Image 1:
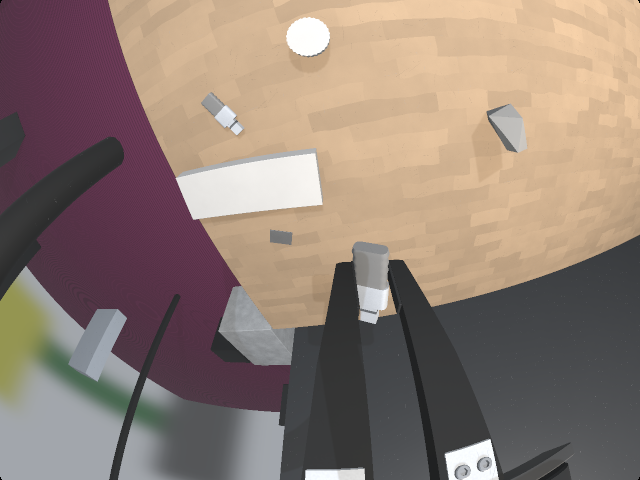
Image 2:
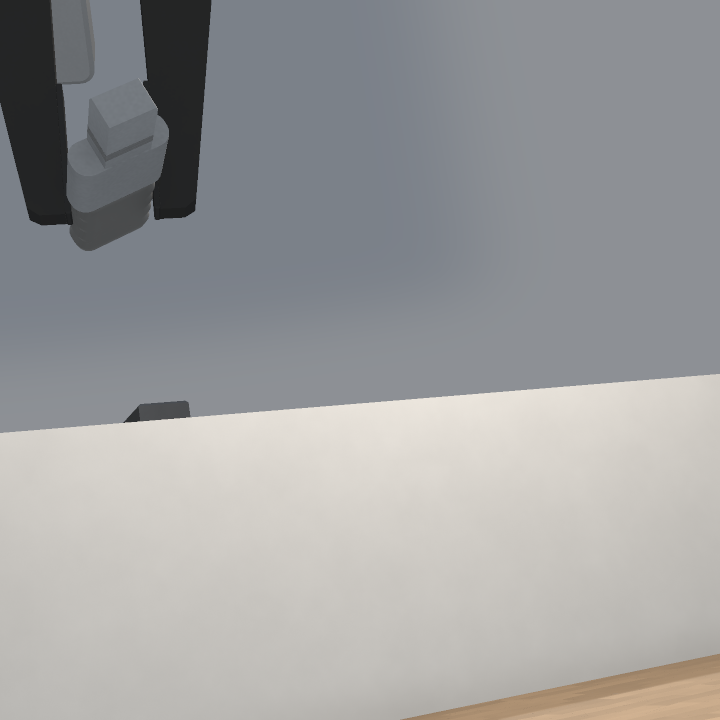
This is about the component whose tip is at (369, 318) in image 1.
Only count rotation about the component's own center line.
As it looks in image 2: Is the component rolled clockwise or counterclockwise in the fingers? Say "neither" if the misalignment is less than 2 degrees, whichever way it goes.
Counterclockwise
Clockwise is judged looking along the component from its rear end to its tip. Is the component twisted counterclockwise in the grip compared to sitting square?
No
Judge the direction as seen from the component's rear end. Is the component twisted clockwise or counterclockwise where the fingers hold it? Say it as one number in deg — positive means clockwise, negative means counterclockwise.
25.3
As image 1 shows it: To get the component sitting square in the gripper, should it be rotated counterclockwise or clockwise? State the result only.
Counterclockwise
